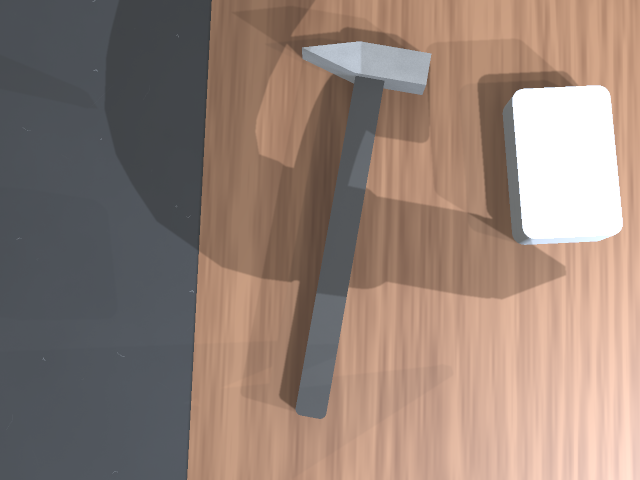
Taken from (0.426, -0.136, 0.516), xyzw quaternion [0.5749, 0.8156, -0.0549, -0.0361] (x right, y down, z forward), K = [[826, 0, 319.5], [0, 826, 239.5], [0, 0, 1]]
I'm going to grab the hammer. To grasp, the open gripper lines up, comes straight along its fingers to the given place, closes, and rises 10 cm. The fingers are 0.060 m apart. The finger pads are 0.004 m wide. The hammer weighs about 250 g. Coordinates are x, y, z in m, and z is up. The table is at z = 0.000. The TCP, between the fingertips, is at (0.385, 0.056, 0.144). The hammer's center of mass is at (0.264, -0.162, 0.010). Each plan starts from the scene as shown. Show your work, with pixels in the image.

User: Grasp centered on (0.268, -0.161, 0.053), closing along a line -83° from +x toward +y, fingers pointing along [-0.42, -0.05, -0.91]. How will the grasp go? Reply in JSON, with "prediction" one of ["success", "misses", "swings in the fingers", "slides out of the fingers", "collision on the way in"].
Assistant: Open fingertips: (324, 65) and (425, 86)
Their height above the table: 0.053 m
Way in: clear.
Between the pads: nothing. They close 0.035 m short of it.
Answer: {"prediction": "misses"}

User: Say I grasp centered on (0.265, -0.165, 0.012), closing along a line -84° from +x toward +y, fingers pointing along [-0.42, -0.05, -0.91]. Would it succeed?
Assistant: Open fingertips: (319, 80) and (412, 101)
Their height above the table: 0.012 m
Way in: clear.
The fingers overlap it by 0.005 m from their tips.
Width at the pads: 0.018 m
Once gripped, the pads press on it head-on.
Weight: about 250 g
Center of mass: (371, 92)
The pads can hold that.
Answer: Yes

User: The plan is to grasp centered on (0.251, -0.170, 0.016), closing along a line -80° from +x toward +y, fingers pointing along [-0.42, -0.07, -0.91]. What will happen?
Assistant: Open fingertips: (320, 58) and (414, 74)
Their height above the table: 0.016 m
Way in: a finger hits the hammer at (415, 78).
Answer: A finger hits the hammer on the way in.

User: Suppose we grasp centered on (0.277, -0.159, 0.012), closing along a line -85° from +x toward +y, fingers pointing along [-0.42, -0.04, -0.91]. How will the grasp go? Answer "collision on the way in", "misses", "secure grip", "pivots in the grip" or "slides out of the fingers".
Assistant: Open fingertips: (322, 99) and (415, 122)
Their height above the table: 0.012 m
Way in: clear.
The fingers overlap it by 0.004 m from their tips.
Width at the pads: 0.018 m
Once gripped, the pads press on it about 5° from head-on.
Weight: about 250 g
Center of mass: (371, 92)
The pads can hold that.
Answer: secure grip

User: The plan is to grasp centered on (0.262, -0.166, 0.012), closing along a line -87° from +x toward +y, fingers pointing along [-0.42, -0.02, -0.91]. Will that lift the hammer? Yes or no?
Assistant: Open fingertips: (320, 74) and (411, 100)
Their height above the table: 0.012 m
Way in: clear.
The fingers overlap it by 0.005 m from their tips.
Width at the pads: 0.018 m
Once gripped, the pads press on it about 5° from head-on.
Weight: about 250 g
Center of mass: (371, 92)
The pads can hold that.
Answer: Yes

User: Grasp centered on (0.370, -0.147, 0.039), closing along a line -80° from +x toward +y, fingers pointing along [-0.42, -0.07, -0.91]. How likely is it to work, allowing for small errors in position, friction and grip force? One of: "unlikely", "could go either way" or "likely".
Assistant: Open fingertips: (287, 243) and (389, 261)
Their height above the table: 0.039 m
Way in: clear.
Between the pads: nothing. They close 0.025 m short of it.
Answer: unlikely
